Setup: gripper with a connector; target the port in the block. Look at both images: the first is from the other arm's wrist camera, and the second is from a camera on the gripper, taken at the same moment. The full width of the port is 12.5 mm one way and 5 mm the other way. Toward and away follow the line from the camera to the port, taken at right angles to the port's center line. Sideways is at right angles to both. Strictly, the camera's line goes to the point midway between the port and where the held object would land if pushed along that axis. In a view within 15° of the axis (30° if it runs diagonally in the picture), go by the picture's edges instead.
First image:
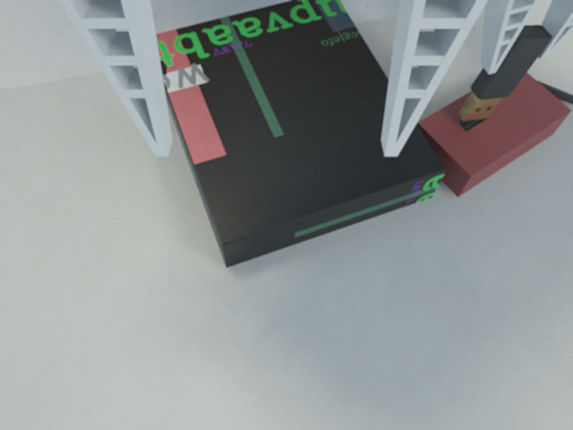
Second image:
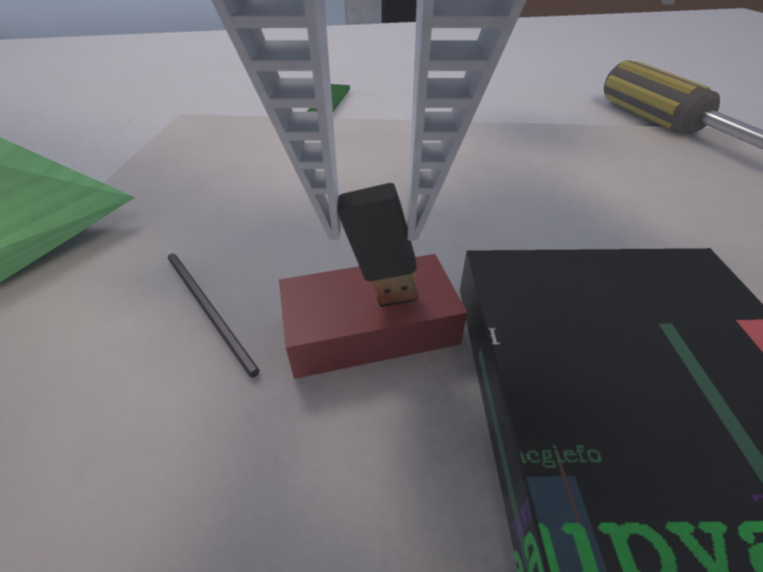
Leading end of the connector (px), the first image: [472, 115]
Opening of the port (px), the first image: [473, 119]
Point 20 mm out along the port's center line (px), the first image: [492, 84]
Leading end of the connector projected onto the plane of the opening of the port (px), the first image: [471, 118]
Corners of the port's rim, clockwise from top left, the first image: [457, 122], [480, 108], [489, 117], [466, 131]
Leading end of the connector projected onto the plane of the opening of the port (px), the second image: [399, 300]
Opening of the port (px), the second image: [397, 298]
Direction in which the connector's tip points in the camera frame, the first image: [-0.24, 0.57, 0.78]
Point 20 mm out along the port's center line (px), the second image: [399, 248]
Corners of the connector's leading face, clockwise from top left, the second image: [380, 294], [418, 287], [419, 298], [381, 305]
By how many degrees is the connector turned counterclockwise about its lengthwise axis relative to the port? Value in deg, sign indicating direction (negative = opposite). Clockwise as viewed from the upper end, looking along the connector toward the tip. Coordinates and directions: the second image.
-14
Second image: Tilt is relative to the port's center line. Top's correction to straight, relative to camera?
4° away from the camera.
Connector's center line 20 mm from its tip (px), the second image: [383, 249]
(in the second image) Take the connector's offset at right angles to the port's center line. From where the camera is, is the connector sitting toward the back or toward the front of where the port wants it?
front
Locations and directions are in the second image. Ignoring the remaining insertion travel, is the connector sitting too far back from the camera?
No.
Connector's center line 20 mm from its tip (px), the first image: [501, 75]
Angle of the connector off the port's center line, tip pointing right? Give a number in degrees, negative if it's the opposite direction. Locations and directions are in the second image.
14
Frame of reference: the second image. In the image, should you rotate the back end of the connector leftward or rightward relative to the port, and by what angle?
Rightward, 14°
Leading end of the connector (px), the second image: [399, 296]
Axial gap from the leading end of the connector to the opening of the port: 1.7 mm
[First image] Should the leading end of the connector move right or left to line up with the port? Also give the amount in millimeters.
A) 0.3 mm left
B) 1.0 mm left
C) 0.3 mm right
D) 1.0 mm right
D
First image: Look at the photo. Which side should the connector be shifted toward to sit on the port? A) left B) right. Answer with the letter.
B
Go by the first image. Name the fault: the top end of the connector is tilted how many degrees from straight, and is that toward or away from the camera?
13 degrees away from the camera
